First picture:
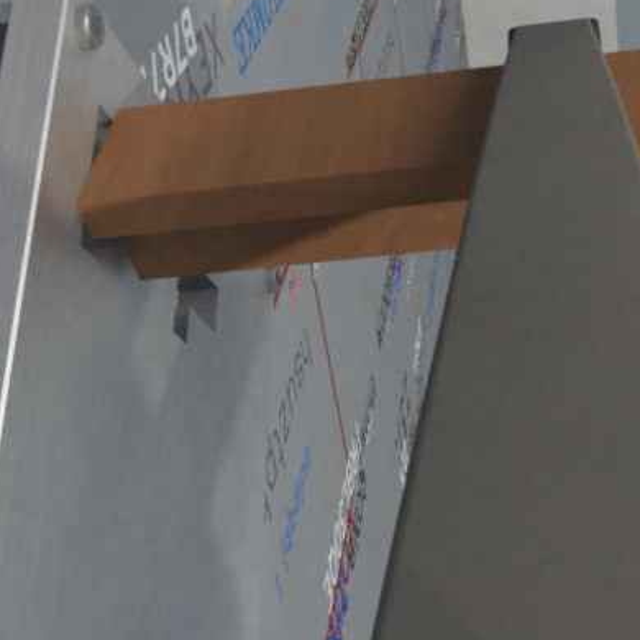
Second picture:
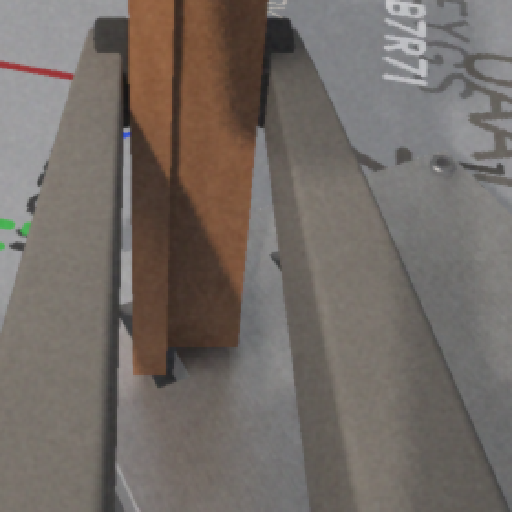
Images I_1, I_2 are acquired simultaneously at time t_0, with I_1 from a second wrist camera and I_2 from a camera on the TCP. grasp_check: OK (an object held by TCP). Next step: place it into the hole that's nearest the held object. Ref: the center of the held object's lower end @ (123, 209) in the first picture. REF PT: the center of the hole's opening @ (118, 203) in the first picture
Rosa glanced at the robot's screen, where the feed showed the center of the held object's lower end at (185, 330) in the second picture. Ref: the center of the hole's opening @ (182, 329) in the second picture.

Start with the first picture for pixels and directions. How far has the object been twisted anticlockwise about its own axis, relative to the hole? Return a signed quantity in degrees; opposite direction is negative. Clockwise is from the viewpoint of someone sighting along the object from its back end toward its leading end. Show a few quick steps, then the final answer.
Across its leading end, its midline runs from (98, 153) to (146, 261)
Matched to the hole, that would run from (91, 179) to (151, 236)
So it's rolled about 25° clockwise
Final answer: -25

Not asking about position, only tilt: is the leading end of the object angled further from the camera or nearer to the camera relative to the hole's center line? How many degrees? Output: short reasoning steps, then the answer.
If it were straight, the object would be seen about 69° from end-on
It's seen about 67° from end-on
Its back end leans 69 - 67 = 2° nearer to the camera, so its leading end points further from the camera
Final answer: 2° further

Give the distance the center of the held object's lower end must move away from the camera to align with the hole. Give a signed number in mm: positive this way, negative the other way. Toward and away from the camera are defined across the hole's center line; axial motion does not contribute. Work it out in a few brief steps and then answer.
The first picture: leading end at (123, 209), hole at (118, 203)
The second picture: leading end at (185, 330), hole at (182, 329)
Let g be the gap along the axis, d the offset away from the first picture's camera, and s the offset downward in the first picture
s ≈ 0.9 mm
In the first picture it looks 0.6 mm out along the axis: 0.93 g + 0.36 d = 0.6
In the second picture it looks 0.5 mm across the axis (right is positive): 0.54 d + 0.84 s = 0.5
Solving: g = 0.8 mm, d = -0.5 mm
Final answer: 0.5

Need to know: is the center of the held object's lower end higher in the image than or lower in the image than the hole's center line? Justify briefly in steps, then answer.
Leading end at (123, 209), hole at (118, 203)
Gap along the axis ≈ 0.8 mm
Pushed straight in, it lands at (117, 210)
Its miss has a component of 6.5 px toward the bottom of the picture
Scale that way ≈ 7.24 px/mm
Offset = 6.5 / 7.24 = 0.9 mm
Final answer: lower

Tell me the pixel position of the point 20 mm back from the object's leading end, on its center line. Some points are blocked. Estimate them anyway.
(264, 194)

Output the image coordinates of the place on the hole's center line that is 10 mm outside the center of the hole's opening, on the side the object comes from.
(189, 198)

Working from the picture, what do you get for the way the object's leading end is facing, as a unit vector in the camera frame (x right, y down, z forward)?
[-0.99, 0.11, 0.08]

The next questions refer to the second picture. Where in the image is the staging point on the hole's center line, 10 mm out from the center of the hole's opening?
(186, 295)

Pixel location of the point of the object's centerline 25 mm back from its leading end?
(188, 243)

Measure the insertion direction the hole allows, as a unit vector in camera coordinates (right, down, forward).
[-0.05, 0.81, 0.58]

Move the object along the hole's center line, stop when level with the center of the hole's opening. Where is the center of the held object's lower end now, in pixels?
(184, 333)

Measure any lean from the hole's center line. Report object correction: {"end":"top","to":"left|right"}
{"end":"top","to":"right"}

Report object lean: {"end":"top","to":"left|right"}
{"end":"top","to":"left"}
